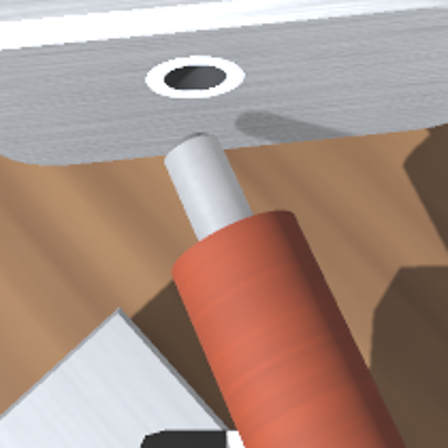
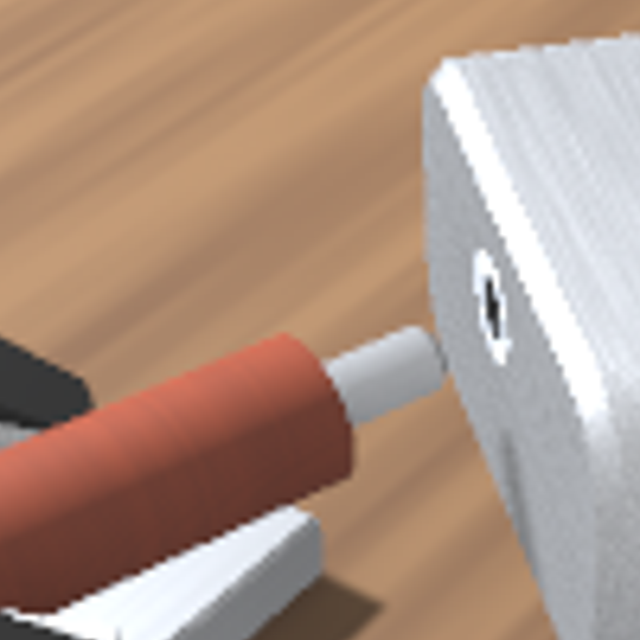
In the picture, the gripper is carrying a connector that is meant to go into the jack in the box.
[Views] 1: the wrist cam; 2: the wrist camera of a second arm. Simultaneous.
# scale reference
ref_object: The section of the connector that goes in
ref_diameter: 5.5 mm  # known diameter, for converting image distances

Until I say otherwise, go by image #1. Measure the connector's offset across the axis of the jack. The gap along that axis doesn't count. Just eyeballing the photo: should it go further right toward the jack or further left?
It should go further right.

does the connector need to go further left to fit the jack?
no

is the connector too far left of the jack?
yes

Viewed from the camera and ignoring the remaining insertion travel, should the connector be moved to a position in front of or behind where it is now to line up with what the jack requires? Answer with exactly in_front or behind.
in_front

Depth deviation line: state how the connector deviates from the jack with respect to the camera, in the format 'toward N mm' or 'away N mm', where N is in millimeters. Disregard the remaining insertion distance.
away 5.1 mm

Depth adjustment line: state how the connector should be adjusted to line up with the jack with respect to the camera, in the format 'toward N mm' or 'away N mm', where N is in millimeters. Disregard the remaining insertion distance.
toward 5.1 mm

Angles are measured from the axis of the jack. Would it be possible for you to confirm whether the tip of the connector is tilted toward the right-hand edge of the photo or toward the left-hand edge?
It is tilted toward the left-hand edge.
